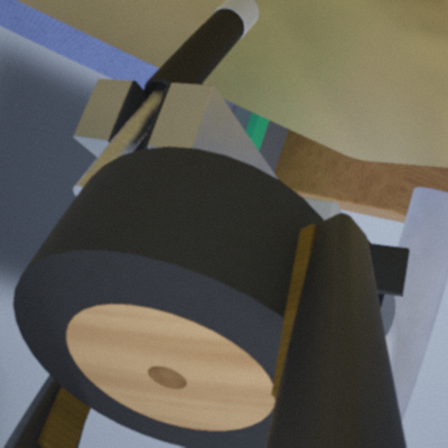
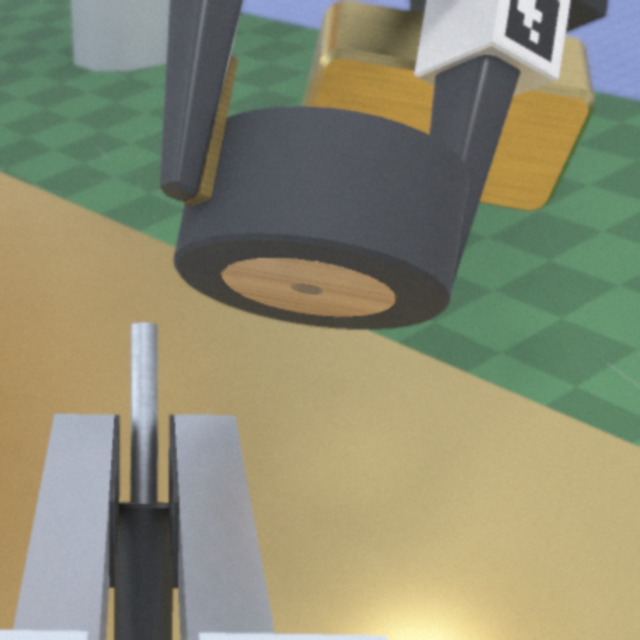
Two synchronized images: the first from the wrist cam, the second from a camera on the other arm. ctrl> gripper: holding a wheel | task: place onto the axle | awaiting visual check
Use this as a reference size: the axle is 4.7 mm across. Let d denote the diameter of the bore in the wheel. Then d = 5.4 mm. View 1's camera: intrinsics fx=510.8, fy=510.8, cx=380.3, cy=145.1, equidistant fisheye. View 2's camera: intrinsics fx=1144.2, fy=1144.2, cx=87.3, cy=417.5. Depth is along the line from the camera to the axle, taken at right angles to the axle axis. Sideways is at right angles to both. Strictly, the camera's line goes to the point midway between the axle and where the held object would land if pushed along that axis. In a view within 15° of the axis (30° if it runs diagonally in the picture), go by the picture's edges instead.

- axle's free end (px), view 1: (83, 195)
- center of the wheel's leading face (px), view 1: (205, 267)
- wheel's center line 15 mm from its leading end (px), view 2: (322, 203)
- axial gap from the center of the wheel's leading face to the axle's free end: 5.3 mm
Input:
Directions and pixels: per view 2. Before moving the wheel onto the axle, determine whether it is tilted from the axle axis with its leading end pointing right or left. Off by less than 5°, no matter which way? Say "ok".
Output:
left
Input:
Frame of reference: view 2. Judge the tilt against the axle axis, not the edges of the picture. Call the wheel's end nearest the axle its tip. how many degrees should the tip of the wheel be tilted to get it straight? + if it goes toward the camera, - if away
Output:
-9°
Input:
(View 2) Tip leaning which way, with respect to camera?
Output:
Toward the camera.
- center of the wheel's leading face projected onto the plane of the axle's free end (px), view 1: (217, 242)
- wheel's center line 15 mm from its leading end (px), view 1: (178, 342)
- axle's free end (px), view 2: (144, 324)
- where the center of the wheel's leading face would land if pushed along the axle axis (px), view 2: (307, 321)
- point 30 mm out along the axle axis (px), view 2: (145, 148)
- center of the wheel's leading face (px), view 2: (307, 289)
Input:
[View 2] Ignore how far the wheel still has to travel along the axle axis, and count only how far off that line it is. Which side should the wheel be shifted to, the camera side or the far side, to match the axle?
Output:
The far side, 3.5 mm.
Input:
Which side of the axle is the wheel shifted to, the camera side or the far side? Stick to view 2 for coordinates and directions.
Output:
The camera side, 3.5 mm.
